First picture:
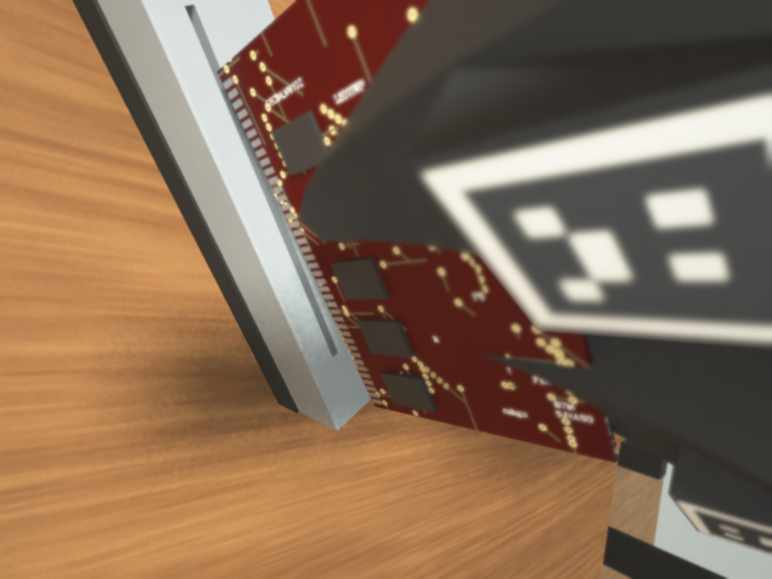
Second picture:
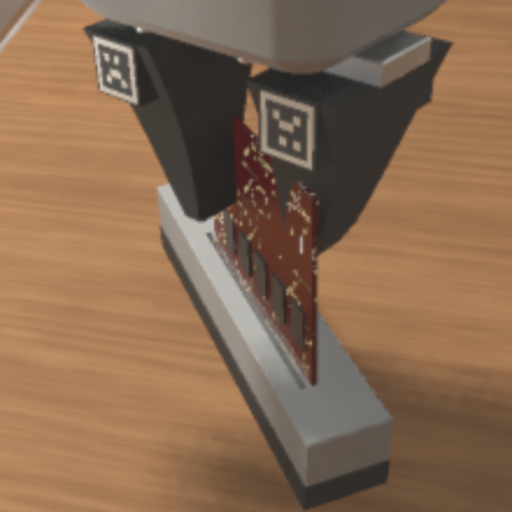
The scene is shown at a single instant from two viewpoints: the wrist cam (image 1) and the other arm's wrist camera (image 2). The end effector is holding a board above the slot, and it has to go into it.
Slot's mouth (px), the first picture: (274, 209)
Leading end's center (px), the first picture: (307, 258)
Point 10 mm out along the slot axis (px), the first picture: (299, 208)
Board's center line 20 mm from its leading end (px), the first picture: (364, 250)
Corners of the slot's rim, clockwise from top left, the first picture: (187, 14), (197, 12), (336, 348), (330, 352)
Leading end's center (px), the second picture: (260, 308)
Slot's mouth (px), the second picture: (251, 302)
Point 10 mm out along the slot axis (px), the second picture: (250, 280)
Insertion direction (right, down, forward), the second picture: [0.07, 0.72, 0.69]
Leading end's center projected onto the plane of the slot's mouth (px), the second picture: (260, 326)
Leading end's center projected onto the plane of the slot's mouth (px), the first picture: (288, 257)
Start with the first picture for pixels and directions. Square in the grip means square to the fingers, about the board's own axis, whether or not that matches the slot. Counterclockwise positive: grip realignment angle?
+28°
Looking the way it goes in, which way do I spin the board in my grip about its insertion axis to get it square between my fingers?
Counterclockwise
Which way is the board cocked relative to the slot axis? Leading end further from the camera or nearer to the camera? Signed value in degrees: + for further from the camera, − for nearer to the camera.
2
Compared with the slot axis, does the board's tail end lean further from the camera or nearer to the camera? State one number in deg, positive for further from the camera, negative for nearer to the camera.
-2
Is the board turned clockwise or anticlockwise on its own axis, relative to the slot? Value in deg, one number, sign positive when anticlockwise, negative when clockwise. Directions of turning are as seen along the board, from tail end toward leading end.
-1
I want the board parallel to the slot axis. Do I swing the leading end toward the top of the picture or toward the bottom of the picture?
Up
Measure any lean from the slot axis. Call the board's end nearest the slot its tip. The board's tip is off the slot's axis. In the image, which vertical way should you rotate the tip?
Up
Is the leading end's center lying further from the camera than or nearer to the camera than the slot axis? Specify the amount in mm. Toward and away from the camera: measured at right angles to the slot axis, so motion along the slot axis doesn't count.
4 mm further
